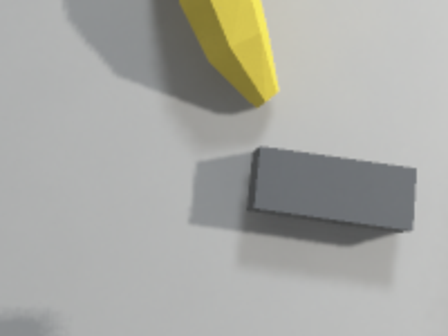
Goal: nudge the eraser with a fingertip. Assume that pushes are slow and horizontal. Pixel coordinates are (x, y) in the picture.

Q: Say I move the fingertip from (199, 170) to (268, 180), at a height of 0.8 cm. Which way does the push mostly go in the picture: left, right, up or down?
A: right

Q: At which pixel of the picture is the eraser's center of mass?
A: (330, 189)

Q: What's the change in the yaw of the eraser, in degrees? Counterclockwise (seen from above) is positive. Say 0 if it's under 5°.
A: 0
